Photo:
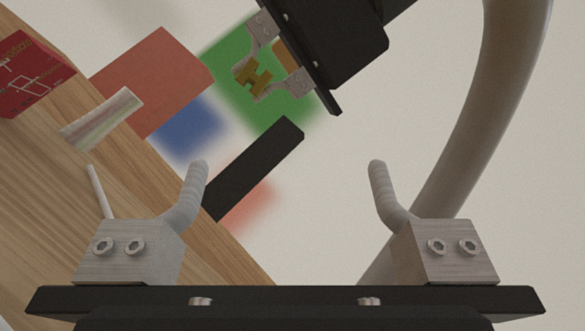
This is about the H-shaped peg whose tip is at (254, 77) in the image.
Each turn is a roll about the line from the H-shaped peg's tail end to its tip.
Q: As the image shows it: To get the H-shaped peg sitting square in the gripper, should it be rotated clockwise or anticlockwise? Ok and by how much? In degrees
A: Clockwise, 14 deg
